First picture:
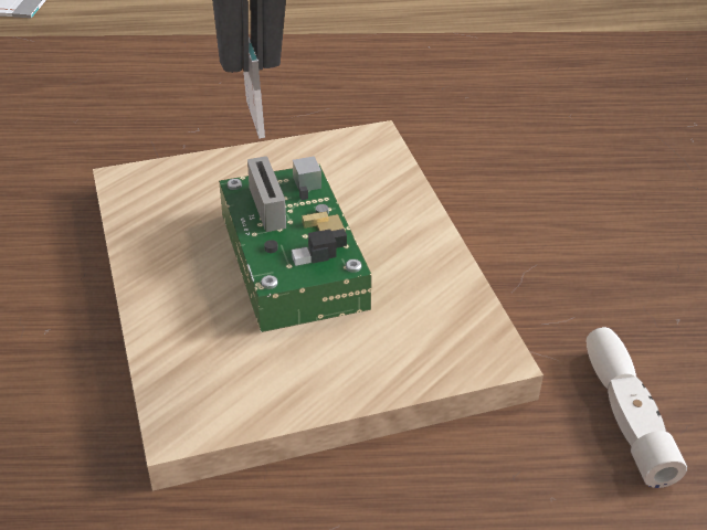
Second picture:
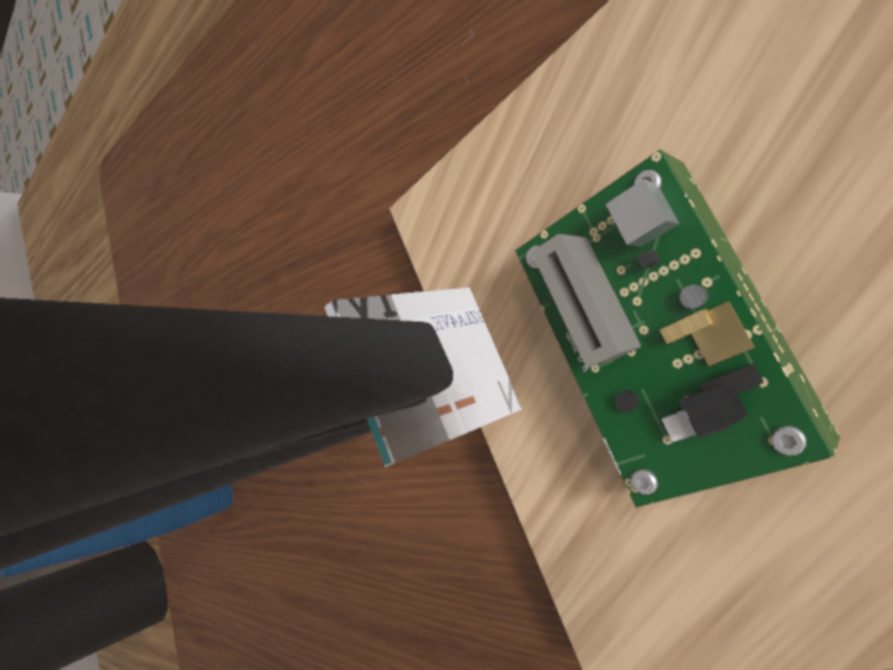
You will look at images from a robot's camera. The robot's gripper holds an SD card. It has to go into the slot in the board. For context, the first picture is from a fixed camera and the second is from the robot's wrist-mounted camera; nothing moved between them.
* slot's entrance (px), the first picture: (265, 179)
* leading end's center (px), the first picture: (255, 119)
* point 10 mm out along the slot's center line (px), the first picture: (264, 158)
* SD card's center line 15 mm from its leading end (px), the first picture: (252, 84)
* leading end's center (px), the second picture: (491, 349)
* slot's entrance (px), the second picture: (573, 300)
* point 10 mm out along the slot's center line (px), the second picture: (552, 301)
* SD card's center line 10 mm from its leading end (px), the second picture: (457, 357)
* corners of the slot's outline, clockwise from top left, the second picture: (545, 256), (555, 250), (602, 346), (591, 351)
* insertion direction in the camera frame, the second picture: [0.65, -0.09, 0.76]
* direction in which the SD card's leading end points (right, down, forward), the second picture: [0.65, -0.13, 0.74]
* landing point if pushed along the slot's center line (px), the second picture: (573, 334)
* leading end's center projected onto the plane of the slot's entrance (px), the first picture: (260, 191)
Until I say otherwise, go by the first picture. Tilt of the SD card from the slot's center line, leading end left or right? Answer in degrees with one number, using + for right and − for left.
1
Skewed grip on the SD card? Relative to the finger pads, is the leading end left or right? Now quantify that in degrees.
5° right
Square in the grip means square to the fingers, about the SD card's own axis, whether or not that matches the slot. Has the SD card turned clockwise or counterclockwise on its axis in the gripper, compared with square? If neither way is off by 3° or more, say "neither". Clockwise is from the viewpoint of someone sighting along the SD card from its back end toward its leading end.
clockwise
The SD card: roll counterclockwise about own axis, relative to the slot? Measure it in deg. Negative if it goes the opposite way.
-2
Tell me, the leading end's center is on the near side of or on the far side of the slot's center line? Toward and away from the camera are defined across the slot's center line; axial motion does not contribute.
near side
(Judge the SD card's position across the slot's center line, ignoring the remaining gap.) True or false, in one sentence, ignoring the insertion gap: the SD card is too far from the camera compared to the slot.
False, it is not too far from the camera.
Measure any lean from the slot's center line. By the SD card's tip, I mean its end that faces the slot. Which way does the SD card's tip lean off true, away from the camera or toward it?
Away
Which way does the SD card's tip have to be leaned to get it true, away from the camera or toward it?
Toward
